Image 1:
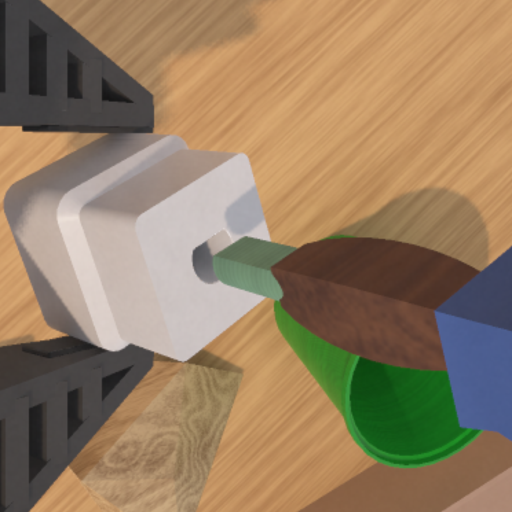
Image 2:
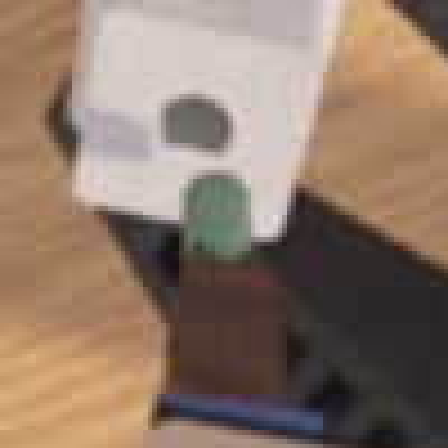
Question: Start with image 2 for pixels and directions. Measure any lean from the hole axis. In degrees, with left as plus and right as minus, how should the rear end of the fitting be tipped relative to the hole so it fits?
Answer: +4.6°
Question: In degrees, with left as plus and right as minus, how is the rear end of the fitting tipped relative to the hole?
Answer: -4.6°
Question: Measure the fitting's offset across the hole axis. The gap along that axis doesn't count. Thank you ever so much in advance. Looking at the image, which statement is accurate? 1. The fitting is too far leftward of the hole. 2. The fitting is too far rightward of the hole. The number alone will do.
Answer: 2
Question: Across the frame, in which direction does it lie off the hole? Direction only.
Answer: right
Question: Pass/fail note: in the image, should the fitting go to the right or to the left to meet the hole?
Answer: To the left
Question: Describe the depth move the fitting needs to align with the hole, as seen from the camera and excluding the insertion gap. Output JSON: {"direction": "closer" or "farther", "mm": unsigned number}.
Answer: {"direction": "closer", "mm": 2.0}
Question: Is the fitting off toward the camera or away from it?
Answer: away
